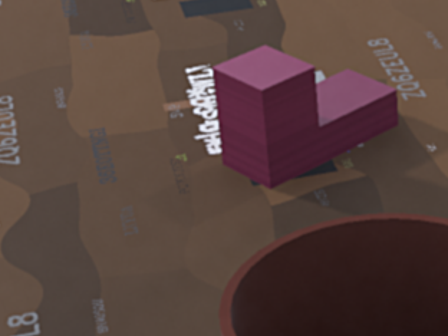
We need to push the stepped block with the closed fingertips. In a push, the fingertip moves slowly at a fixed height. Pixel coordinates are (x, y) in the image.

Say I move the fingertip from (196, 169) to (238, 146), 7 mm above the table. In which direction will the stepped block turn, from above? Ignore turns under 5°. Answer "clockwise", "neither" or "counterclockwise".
clockwise
